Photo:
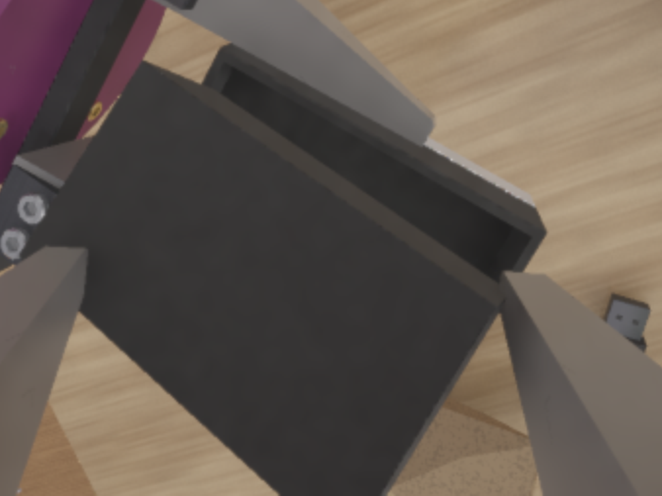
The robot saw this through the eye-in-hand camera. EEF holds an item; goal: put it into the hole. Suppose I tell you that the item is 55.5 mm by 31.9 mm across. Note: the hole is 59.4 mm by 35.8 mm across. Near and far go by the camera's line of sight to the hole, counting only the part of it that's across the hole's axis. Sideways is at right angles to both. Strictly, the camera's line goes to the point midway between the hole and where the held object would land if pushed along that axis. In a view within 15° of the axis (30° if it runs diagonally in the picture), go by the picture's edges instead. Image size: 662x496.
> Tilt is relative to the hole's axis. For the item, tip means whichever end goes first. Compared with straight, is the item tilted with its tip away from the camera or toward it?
It's tilted with its tip away from the camera.

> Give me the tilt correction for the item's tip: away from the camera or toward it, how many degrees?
Toward the camera, 13.5°

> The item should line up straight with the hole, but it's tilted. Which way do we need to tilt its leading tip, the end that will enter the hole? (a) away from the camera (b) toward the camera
b

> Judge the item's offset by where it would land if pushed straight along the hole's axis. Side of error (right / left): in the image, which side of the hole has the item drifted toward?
Left

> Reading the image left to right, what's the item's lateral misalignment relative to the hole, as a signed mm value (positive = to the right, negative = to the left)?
-2 mm

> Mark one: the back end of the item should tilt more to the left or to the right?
right

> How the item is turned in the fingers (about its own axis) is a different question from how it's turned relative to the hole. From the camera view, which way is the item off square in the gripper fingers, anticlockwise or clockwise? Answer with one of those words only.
clockwise
